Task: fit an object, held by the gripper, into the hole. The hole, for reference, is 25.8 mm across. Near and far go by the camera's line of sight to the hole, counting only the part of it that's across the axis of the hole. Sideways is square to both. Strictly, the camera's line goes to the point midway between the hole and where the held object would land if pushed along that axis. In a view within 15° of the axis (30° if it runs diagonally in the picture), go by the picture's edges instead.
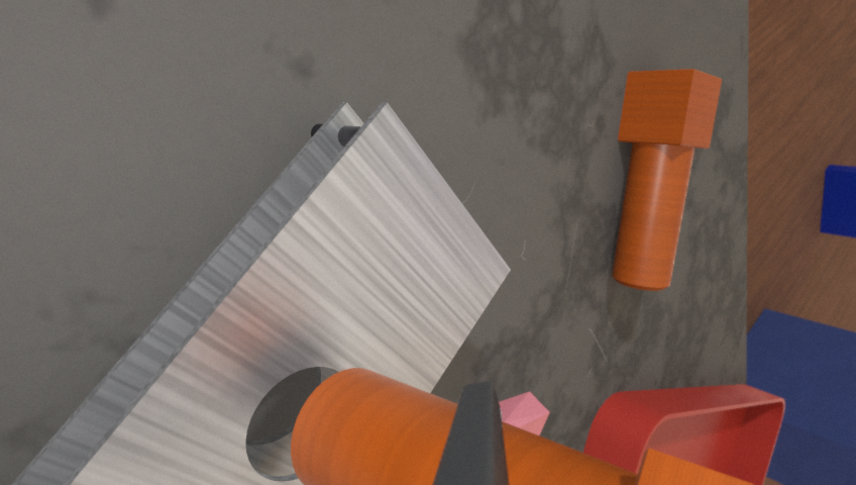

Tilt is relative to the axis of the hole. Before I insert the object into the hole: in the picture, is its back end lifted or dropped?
Lifted
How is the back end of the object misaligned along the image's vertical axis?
Tilted up
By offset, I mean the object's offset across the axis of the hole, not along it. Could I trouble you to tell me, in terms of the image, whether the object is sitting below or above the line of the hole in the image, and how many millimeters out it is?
Above, 4 mm
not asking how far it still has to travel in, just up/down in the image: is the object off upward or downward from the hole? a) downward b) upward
b
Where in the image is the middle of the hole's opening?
(304, 423)
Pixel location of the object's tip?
(340, 426)
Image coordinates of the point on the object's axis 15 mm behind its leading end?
(389, 453)
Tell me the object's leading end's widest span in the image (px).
110
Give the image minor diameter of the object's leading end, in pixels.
77
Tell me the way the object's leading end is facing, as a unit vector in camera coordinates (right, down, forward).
[-0.69, -0.06, 0.72]
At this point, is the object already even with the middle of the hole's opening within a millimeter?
No
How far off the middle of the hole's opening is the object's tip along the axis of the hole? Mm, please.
12 mm
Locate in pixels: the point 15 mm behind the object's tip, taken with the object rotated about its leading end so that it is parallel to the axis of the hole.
(385, 465)
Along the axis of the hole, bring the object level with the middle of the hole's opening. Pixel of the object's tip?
(312, 402)
